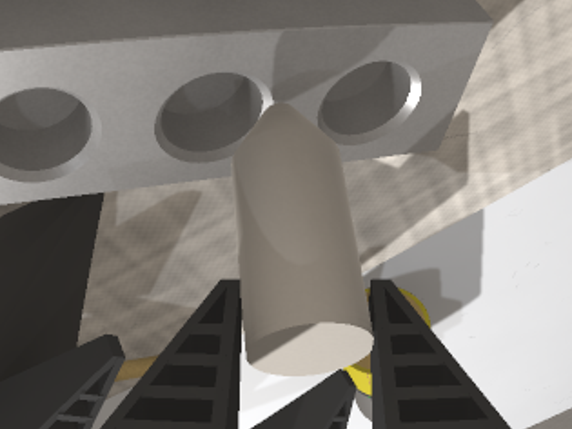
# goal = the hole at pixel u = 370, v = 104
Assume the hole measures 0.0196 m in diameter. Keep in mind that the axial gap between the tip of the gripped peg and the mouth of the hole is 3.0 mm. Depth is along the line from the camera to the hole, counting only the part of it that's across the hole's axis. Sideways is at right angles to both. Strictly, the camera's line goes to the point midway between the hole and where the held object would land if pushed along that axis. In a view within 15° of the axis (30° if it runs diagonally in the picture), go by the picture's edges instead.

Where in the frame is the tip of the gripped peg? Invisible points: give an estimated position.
(279, 113)

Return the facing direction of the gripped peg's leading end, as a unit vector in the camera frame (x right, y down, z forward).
[-0.12, -0.77, 0.63]

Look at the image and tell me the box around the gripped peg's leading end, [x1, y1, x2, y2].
[263, 103, 295, 124]

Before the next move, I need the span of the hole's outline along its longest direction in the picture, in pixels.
98

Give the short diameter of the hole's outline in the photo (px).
62

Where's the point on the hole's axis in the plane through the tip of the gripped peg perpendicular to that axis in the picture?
(376, 114)

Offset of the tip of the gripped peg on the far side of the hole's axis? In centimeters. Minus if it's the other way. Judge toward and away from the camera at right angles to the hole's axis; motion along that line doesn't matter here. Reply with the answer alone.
-1.38

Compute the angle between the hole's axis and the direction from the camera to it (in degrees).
51

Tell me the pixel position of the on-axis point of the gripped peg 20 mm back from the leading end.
(291, 203)

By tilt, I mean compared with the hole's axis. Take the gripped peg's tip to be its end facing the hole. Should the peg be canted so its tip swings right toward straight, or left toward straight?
Left

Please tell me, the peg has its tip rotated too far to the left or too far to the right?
Too far to the right.

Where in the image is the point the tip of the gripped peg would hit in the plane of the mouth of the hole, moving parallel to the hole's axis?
(274, 103)

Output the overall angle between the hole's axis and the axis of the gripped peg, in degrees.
14
